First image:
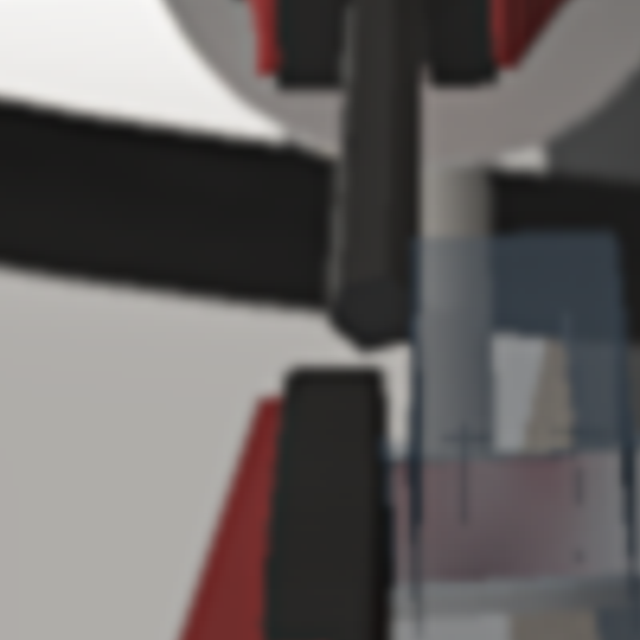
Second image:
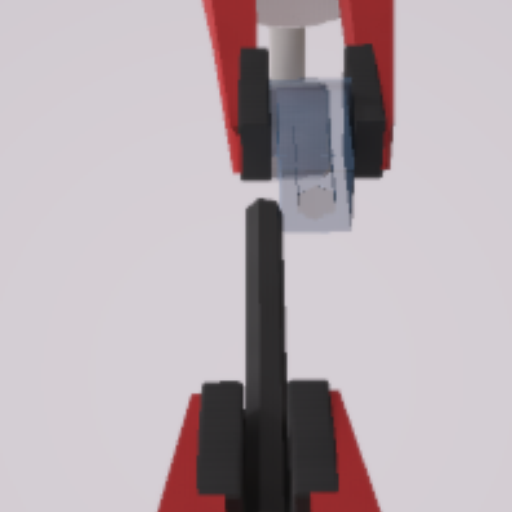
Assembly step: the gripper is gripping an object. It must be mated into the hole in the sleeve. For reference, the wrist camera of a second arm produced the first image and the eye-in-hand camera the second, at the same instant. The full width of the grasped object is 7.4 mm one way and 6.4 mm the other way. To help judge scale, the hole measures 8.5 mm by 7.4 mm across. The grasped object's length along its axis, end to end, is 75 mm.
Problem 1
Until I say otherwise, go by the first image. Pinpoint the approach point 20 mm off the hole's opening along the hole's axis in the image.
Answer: [513, 198]

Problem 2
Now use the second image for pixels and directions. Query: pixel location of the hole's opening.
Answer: [317, 203]

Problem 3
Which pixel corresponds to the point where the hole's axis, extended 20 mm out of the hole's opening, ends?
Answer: [322, 269]

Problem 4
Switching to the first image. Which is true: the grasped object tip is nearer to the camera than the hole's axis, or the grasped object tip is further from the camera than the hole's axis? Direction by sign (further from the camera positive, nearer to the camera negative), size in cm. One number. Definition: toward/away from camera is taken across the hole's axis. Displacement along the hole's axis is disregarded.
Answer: 0.03

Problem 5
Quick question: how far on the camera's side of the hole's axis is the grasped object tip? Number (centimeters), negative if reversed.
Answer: -0.03

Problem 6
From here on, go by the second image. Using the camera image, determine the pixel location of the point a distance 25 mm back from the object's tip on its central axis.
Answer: [265, 299]

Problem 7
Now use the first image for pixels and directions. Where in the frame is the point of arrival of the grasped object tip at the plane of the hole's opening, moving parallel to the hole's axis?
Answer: [373, 327]

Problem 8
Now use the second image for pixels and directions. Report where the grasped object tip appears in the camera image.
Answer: [264, 211]

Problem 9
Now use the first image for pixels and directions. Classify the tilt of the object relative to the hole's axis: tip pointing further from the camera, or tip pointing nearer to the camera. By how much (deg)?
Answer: Further, 1°

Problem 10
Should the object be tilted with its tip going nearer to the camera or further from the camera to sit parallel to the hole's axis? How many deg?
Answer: Nearer, 1°

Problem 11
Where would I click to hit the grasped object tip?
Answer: [374, 315]

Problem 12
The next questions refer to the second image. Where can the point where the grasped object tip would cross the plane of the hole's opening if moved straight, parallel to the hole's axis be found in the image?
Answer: [264, 205]

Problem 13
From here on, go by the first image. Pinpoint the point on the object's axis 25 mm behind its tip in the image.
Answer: [380, 155]

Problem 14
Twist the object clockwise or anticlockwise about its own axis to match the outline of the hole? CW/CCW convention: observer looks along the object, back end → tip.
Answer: Clockwise

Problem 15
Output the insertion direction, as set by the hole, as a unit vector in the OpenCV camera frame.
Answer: [0.00, 0.52, -0.86]

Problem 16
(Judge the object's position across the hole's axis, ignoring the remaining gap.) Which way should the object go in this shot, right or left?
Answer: It should go right.

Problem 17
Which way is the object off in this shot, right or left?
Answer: It's off to the left.

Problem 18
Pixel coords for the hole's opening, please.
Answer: [517, 326]

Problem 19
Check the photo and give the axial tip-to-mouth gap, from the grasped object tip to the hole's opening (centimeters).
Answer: 0.18 cm
